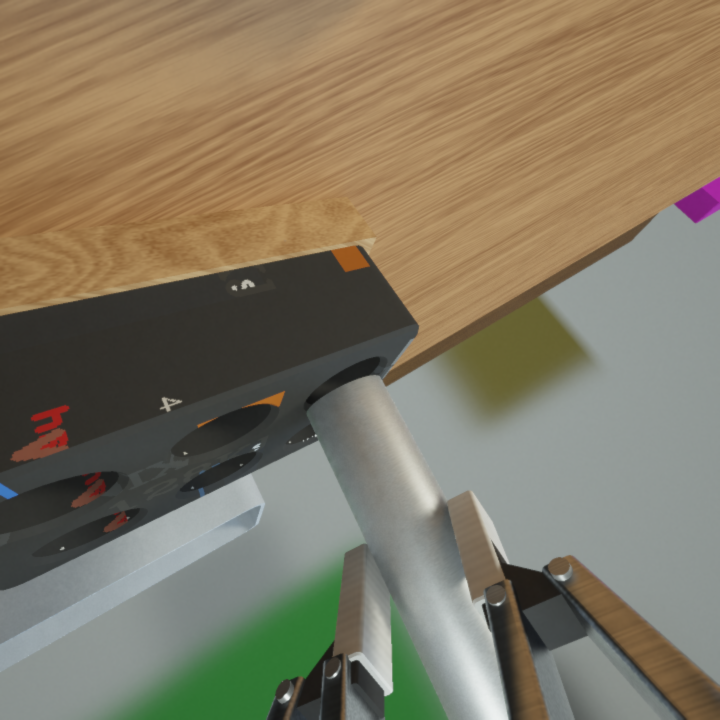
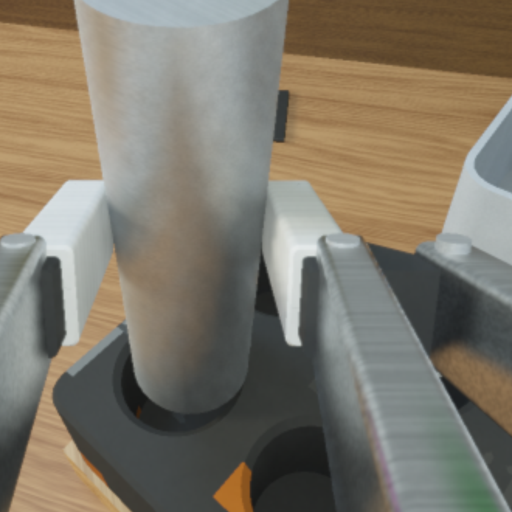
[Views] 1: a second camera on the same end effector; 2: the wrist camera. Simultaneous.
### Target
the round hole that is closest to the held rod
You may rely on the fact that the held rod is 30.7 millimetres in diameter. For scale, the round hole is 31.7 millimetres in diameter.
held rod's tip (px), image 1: x=344, y=396
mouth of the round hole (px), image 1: x=346, y=385
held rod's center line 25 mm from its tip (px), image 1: x=375, y=457
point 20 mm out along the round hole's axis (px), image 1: x=374, y=431
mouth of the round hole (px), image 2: x=178, y=371
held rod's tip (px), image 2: x=191, y=359
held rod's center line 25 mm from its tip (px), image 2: x=189, y=305
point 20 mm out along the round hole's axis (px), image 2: x=170, y=331
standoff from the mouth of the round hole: 2.5 mm
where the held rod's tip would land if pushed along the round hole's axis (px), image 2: x=191, y=364
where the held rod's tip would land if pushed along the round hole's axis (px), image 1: x=340, y=391

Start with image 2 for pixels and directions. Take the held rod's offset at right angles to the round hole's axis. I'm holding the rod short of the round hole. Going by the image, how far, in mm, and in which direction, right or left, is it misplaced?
3.9 mm, right

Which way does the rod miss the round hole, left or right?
right

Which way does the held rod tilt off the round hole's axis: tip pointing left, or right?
left

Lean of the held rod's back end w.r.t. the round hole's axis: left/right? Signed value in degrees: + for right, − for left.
4

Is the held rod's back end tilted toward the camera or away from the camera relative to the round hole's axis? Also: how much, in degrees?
1° toward

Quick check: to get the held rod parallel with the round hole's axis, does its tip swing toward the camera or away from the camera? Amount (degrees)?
1° toward

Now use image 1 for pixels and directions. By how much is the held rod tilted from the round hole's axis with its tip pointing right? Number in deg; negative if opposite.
4
